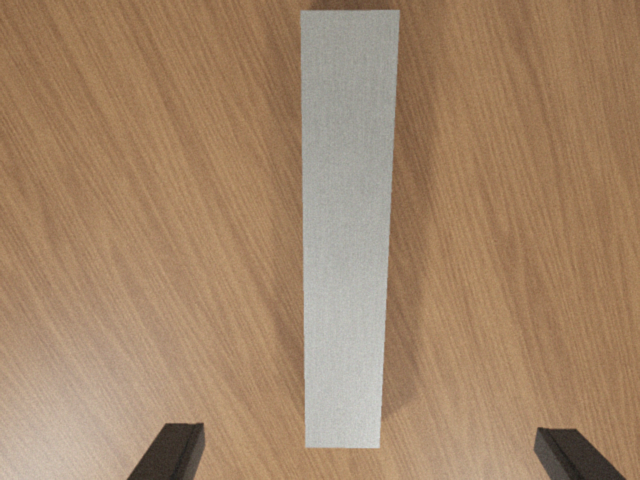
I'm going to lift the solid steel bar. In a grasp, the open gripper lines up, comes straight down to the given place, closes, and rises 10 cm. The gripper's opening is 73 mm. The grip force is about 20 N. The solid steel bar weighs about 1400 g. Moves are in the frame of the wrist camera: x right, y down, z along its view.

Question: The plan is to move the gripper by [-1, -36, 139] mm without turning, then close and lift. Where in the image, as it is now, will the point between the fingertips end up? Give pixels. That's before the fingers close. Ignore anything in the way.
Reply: [338, 254]

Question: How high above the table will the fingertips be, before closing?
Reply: 8 mm

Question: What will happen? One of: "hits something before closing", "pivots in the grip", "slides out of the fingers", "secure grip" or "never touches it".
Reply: secure grip

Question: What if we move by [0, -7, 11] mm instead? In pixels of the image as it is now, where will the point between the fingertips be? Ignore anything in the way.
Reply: [364, 388]

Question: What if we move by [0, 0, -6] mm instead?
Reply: [372, 447]

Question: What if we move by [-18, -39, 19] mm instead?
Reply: [294, 256]

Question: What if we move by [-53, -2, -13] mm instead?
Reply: [103, 454]

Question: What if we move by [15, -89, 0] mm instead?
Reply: [437, 34]

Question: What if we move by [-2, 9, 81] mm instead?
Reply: [342, 370]

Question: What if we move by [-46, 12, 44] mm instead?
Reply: [211, 414]

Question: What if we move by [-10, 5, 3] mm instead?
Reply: [325, 451]
